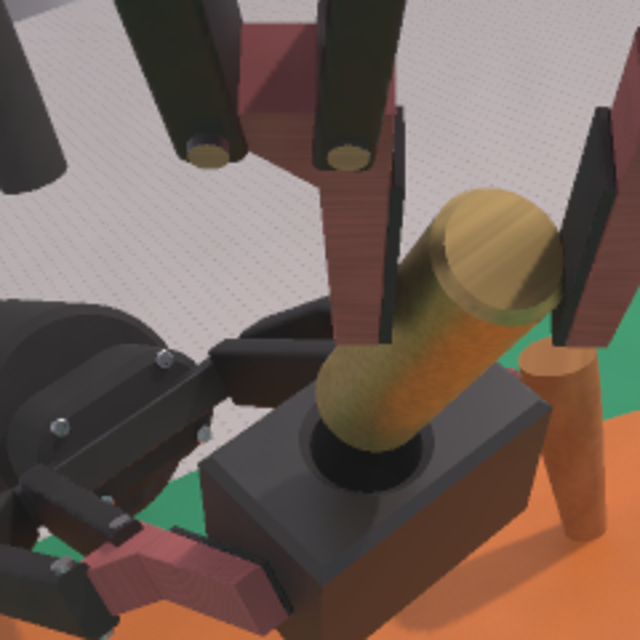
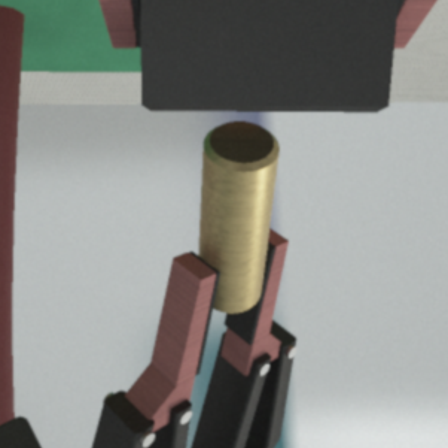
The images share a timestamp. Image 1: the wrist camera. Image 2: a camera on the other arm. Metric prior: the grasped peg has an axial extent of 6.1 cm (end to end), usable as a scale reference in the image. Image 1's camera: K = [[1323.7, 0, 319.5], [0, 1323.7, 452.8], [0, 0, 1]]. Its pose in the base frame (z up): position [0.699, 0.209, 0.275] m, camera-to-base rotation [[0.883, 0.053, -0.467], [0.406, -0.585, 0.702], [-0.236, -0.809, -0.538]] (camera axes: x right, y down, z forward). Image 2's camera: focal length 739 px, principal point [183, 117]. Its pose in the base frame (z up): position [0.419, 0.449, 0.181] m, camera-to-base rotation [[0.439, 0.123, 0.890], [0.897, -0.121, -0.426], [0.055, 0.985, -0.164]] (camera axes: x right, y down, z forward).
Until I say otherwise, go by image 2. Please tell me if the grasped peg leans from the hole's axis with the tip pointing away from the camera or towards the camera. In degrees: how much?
towards, 22 deg

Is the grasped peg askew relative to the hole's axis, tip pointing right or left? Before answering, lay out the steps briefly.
Tip at [241, 141]
50 mm back along its center line: [230, 266]
If it were straight, that would be at [235, 311]
The difference has a component of 6.8 px left
At about 3.43 px/mm, that's 6.8 / 3.43 = 2.0 mm
Its rear end leans asin(2.0 / 50) = 2° that way, so its tip points right
Answer: right
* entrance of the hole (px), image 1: [366, 439]
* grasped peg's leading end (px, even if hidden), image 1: [368, 399]
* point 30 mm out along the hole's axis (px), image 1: [373, 333]
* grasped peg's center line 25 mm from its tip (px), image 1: [415, 347]
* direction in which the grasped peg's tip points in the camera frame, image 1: [-0.26, 0.28, 0.92]
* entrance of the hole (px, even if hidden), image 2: [244, 95]
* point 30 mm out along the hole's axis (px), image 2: [240, 204]
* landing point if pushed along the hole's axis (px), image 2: [243, 95]
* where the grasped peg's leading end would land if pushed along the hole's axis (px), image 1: [366, 439]
